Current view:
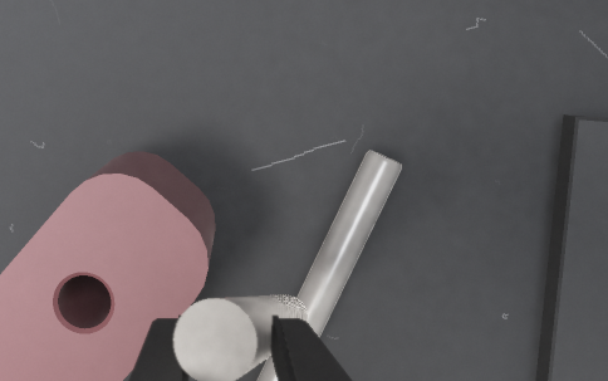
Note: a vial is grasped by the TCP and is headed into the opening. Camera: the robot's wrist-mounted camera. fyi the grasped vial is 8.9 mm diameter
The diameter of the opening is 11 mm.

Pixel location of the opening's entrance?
(83, 303)
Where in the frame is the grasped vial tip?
(285, 317)
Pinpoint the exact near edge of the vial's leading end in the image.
(290, 297)
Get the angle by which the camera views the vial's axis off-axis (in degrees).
5 deg
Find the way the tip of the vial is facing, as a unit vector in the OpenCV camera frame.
[0.22, 0.19, 0.96]
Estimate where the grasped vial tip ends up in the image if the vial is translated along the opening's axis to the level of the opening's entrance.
(285, 315)
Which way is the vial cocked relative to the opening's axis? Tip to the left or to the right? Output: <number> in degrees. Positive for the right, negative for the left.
10
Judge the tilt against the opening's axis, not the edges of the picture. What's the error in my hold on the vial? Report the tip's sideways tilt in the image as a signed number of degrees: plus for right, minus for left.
10°
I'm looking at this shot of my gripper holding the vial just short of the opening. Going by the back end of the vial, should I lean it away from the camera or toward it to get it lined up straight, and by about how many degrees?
Away from the camera, 12°
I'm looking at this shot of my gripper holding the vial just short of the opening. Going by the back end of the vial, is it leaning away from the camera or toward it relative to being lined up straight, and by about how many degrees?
Toward the camera, 12°
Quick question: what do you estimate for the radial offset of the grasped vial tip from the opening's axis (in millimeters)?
40.6 mm
